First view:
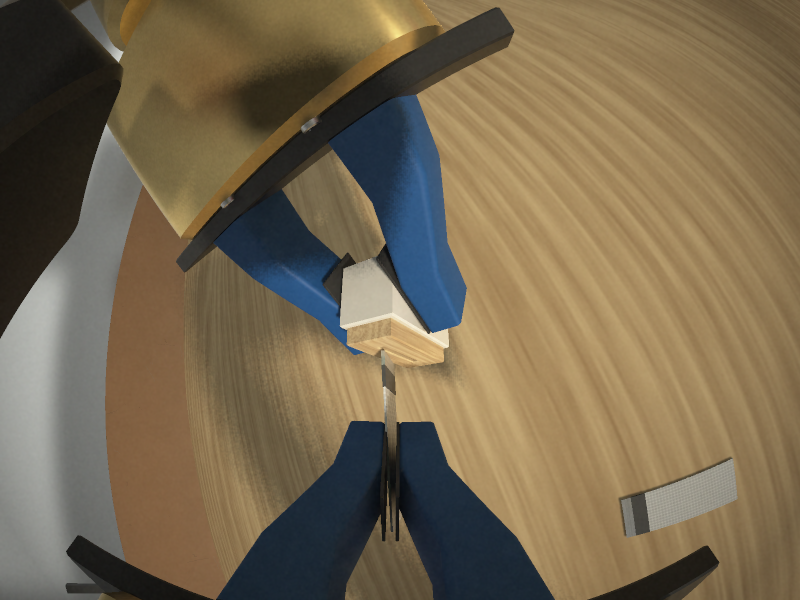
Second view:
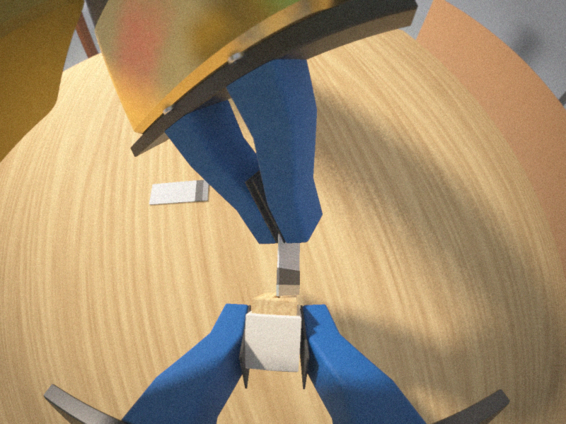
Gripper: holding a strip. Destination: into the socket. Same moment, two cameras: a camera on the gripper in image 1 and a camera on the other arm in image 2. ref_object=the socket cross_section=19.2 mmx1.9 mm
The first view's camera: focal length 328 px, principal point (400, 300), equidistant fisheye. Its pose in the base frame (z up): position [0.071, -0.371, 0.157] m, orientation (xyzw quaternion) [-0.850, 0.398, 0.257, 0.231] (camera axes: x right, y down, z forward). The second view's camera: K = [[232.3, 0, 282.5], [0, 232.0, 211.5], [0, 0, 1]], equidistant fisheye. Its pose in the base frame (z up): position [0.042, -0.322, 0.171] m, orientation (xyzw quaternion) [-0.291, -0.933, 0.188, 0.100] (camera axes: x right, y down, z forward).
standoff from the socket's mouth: 0.4 mm
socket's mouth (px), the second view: (278, 295)
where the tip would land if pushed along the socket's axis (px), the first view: (388, 357)
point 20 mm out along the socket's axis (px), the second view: (280, 244)

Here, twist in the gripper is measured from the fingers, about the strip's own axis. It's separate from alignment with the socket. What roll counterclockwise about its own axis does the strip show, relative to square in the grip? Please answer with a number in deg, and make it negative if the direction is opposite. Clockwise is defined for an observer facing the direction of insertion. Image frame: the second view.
8

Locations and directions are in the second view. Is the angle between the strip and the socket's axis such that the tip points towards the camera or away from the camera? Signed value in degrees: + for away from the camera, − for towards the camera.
-2
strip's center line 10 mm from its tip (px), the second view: (289, 269)
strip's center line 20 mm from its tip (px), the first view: (391, 425)
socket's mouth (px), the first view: (400, 355)

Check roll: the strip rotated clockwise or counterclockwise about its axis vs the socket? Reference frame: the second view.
clockwise

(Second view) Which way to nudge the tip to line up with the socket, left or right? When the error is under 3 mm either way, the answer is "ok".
left
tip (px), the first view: (388, 358)
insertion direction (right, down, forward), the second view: [-0.04, 0.96, -0.28]
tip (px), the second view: (288, 295)

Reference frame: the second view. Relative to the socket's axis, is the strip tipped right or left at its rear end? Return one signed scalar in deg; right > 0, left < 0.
-1
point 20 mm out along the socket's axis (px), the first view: (401, 423)
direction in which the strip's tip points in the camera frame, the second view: [-0.02, 0.95, -0.31]
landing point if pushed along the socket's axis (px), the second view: (288, 296)
